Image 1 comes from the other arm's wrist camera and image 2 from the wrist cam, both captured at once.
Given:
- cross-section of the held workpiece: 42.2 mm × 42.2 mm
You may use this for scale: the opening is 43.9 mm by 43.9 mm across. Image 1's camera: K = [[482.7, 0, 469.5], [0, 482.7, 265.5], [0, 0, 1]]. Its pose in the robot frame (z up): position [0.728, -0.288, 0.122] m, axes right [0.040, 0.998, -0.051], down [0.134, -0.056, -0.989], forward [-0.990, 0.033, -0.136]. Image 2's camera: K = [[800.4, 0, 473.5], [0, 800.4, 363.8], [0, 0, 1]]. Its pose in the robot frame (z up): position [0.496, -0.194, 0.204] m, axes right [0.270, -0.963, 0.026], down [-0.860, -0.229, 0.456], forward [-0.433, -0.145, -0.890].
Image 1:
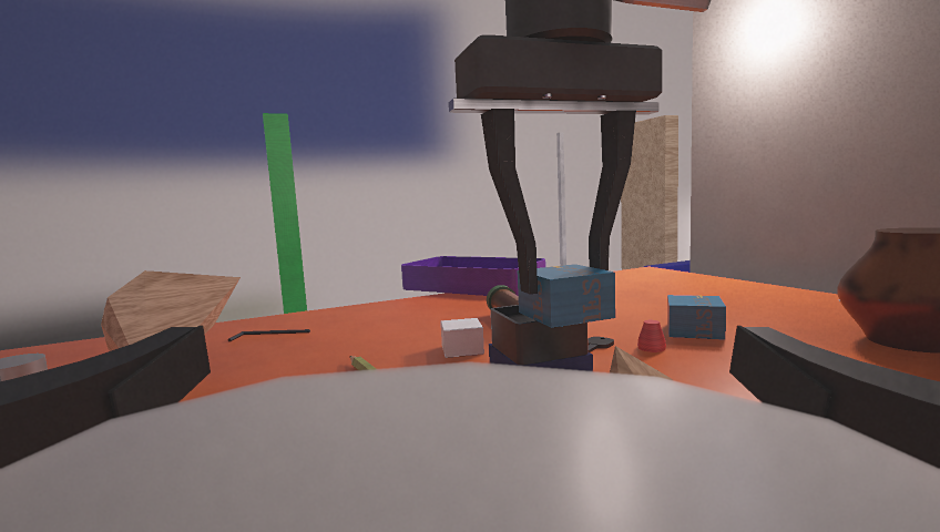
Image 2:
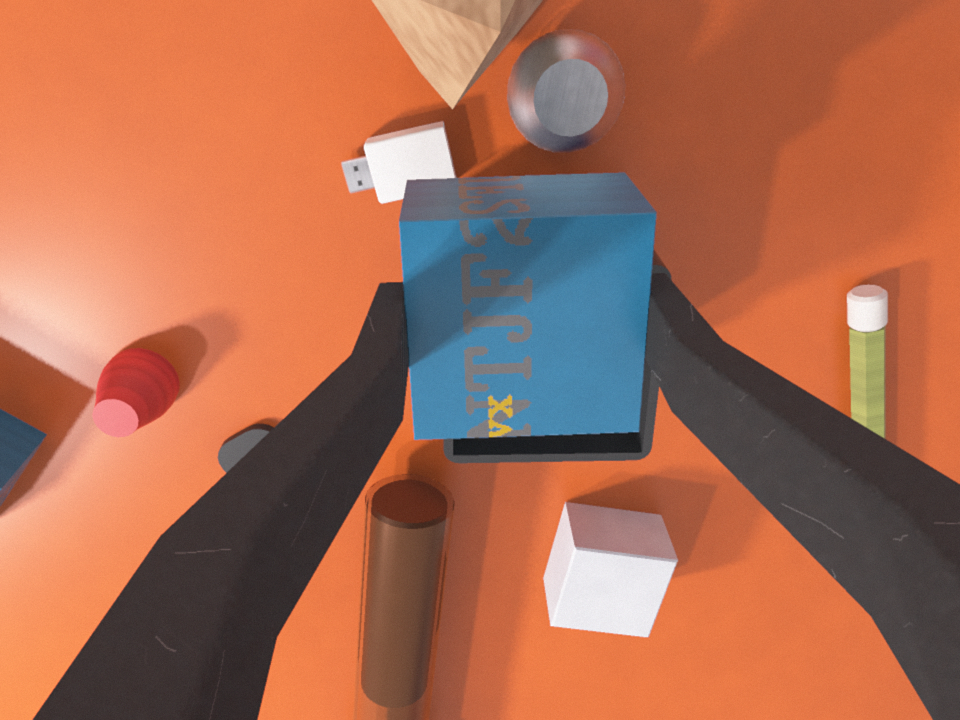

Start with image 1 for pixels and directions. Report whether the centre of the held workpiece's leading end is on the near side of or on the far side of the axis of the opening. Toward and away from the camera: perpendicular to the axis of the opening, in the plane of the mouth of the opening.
Near side
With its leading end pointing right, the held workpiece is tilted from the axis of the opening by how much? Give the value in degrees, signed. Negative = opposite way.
0
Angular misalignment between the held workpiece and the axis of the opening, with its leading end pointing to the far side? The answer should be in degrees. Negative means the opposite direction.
0
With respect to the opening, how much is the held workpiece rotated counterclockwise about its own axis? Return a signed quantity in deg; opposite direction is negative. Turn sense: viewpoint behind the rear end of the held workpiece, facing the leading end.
1
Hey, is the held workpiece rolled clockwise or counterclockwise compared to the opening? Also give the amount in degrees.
1° counterclockwise
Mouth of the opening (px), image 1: (536, 311)
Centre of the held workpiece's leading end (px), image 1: (565, 315)
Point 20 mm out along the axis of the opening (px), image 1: (535, 280)
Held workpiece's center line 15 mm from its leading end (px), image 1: (564, 291)
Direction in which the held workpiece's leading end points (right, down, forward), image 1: [0.05, 0.99, 0.14]
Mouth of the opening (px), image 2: (551, 370)
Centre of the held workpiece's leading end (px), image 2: (516, 278)
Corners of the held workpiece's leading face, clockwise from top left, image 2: (406, 179), (624, 172), (613, 365), (419, 372)
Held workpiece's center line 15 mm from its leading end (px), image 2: (521, 306)
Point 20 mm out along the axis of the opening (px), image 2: (563, 417)
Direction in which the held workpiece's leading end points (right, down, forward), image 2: [-0.03, -0.46, 0.89]
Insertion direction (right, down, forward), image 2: [-0.03, -0.46, 0.89]
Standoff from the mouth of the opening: 1.0 mm
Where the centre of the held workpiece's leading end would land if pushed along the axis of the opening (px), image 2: (515, 276)
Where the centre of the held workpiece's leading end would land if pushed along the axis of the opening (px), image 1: (565, 316)
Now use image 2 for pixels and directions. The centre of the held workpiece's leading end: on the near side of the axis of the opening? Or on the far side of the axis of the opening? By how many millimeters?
23.3 mm to the near side
